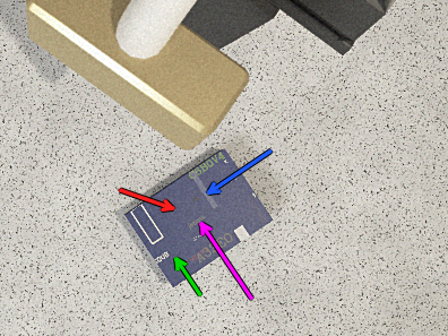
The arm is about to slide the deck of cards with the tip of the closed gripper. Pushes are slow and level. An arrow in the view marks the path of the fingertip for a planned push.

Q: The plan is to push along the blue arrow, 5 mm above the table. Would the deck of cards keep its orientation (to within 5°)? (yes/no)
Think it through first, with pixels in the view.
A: The push goes from (270, 151) to (209, 192).
In the view, it goes mostly left.
The center of mass is at (197, 217).
The push's line passes above the center of mass.
Pushing left, above the center of mass, turns it counterclockwise.
Answer: no
